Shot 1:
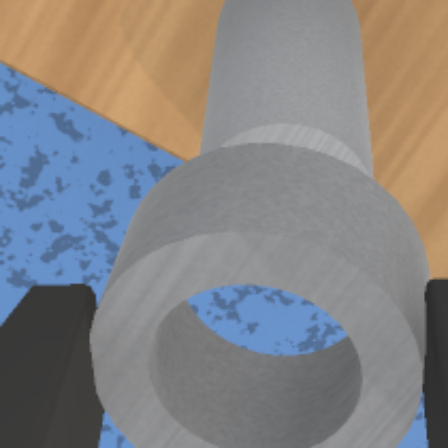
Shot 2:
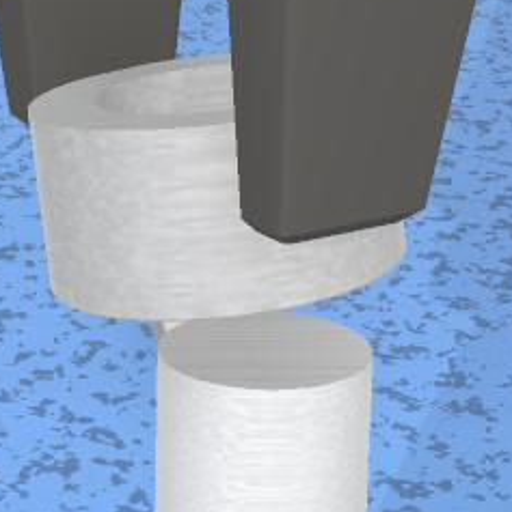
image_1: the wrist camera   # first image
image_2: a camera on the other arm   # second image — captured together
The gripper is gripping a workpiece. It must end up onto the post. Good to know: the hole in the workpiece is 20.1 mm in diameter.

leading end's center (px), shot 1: [276, 276]
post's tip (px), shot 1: [284, 208]
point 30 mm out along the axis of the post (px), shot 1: [281, 363]
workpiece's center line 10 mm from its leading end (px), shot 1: [263, 335]
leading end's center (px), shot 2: [228, 264]
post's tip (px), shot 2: [265, 348]
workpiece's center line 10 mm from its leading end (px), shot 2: [216, 154]
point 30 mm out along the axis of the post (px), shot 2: [274, 20]
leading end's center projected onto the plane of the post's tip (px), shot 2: [226, 353]
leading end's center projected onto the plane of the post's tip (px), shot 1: [277, 238]

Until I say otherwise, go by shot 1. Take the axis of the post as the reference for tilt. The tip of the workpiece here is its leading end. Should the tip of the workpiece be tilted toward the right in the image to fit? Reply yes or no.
no

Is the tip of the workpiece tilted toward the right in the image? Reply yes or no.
yes

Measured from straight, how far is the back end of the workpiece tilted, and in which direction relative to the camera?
5.0°, away from the camera

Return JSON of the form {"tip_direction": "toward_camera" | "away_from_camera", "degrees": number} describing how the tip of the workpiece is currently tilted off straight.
{"tip_direction": "toward_camera", "degrees": 5.0}

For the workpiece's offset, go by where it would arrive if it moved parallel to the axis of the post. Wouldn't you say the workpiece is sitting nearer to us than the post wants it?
No

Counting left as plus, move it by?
-0.7 mm

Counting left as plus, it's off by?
0.7 mm

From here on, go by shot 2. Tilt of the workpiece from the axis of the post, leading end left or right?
right

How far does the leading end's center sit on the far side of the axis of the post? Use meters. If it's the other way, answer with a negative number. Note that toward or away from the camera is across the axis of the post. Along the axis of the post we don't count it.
-0.0014
